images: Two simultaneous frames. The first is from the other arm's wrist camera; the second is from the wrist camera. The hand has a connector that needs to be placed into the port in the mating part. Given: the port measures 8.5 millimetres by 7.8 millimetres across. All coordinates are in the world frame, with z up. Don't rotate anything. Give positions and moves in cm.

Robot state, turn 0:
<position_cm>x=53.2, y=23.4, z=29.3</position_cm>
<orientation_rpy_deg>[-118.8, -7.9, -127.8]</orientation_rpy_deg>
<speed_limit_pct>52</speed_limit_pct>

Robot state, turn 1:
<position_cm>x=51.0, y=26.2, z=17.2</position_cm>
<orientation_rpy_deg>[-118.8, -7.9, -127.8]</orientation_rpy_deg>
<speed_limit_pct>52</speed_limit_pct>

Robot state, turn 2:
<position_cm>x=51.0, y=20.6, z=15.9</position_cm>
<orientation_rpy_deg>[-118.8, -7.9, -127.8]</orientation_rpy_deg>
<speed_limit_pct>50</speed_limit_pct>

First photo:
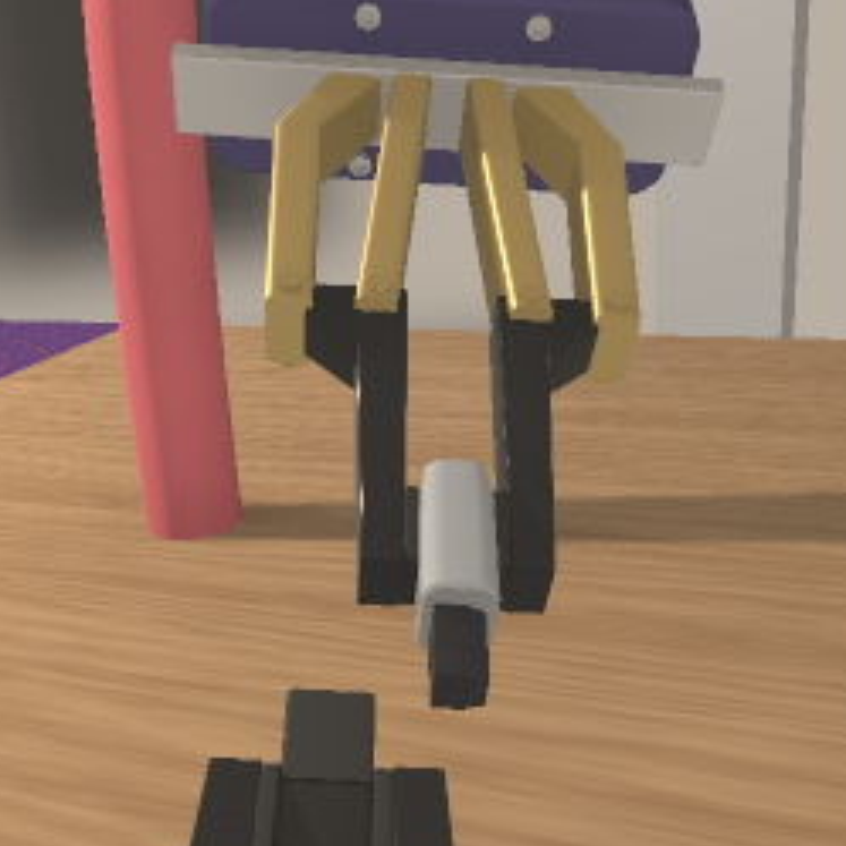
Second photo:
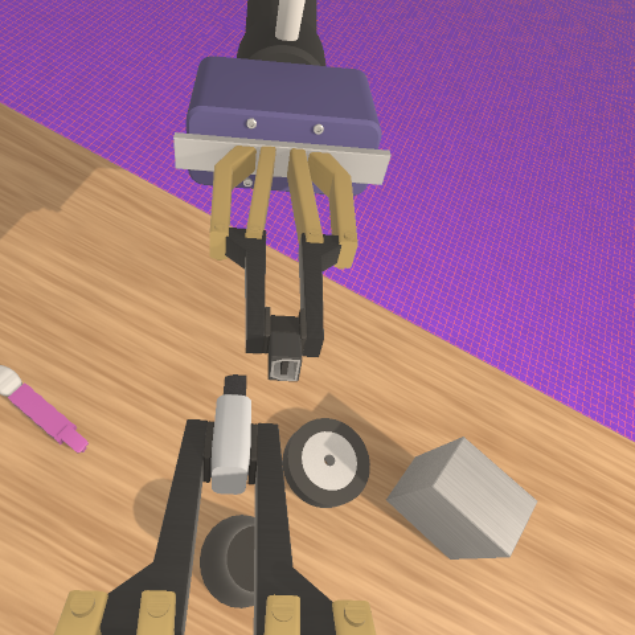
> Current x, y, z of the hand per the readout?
x=51.0, y=20.6, z=15.9
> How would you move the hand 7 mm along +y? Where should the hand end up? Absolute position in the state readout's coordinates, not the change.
x=51.0, y=21.3, z=15.9
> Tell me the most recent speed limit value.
50%
